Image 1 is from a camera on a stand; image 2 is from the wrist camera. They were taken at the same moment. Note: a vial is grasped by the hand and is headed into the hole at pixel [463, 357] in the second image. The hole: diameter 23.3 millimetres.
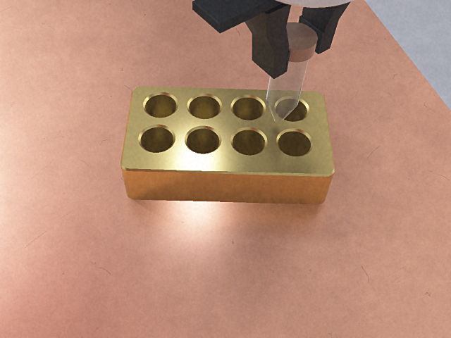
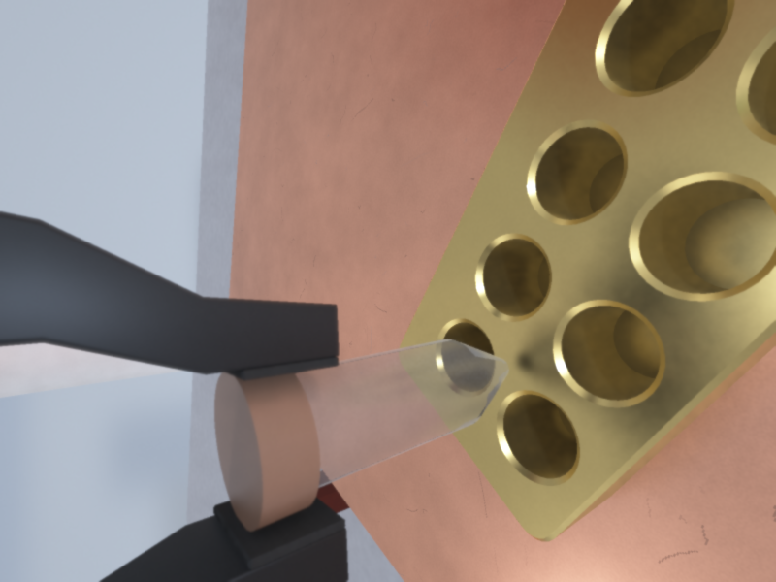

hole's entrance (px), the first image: [294, 142]
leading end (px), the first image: [277, 119]
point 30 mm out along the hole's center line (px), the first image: [300, 113]
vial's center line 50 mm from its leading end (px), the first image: [289, 66]
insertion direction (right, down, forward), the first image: [-0.03, 0.60, 0.80]
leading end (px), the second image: [500, 367]
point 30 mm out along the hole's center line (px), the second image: [392, 370]
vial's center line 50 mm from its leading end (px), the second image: [353, 412]
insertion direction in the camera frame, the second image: [0.79, -0.03, 0.61]
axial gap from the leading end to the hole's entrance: 5.8 mm
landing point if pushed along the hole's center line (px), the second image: [513, 364]
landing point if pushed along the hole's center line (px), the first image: [277, 125]

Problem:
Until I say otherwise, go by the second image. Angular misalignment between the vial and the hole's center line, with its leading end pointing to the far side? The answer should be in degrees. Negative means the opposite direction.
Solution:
-1

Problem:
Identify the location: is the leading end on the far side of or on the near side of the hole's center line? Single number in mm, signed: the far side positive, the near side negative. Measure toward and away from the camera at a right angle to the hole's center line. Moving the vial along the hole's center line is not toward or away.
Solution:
-18.7
